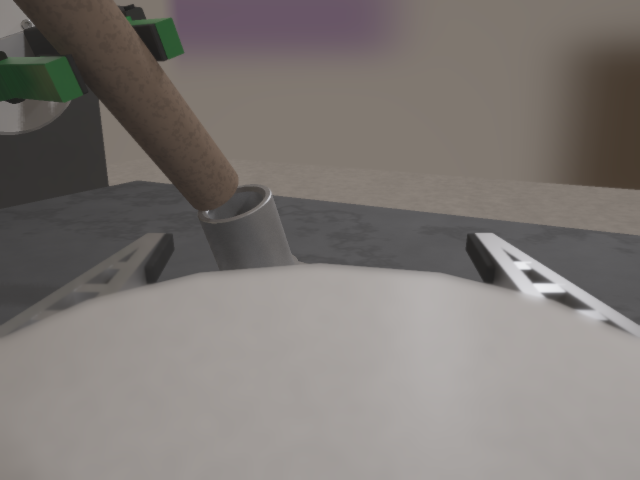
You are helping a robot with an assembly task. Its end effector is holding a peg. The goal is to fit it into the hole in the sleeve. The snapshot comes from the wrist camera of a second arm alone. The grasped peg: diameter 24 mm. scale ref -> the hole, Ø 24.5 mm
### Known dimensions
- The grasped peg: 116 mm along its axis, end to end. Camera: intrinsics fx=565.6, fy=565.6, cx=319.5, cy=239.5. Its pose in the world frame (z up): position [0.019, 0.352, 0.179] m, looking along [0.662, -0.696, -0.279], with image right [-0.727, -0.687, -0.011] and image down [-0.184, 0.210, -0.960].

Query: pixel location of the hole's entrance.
(234, 202)
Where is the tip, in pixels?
(213, 188)
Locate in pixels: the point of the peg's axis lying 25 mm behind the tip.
(183, 150)
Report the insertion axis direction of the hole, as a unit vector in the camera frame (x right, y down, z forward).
[0.24, 0.83, 0.50]
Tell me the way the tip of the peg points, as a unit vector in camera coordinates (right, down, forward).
[0.34, 0.54, 0.77]
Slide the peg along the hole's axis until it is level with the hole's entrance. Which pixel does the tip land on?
(217, 198)
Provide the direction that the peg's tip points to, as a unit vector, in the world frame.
[0.16, -0.65, -0.74]
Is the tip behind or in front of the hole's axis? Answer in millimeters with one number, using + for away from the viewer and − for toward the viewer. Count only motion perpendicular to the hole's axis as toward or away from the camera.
10
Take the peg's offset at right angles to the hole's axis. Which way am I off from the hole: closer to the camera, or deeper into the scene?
Deeper into the scene.
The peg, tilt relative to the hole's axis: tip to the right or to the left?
right
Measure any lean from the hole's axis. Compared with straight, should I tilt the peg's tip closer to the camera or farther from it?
Closer to the camera.
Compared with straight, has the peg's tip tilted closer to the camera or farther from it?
Farther from the camera.
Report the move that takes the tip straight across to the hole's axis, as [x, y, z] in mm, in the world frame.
[-11.5, 0.0, 0.0]
